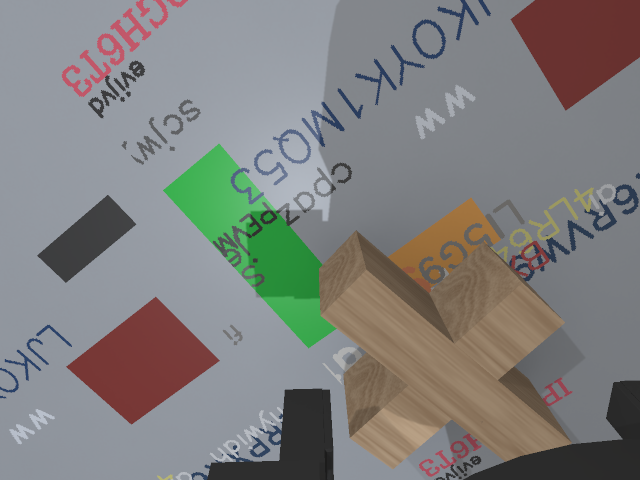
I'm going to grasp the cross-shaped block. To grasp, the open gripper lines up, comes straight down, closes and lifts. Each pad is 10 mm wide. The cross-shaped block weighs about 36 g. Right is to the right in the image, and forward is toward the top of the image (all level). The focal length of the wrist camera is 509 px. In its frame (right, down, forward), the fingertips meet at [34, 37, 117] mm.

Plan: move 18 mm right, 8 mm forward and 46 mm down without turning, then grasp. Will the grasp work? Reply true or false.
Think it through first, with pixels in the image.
Open fingertips: [384, 290] and [591, 285]
Their height above the table: 0 mm
Way in: a finger hits the cross-shaped block at [400, 324].
Answer: false
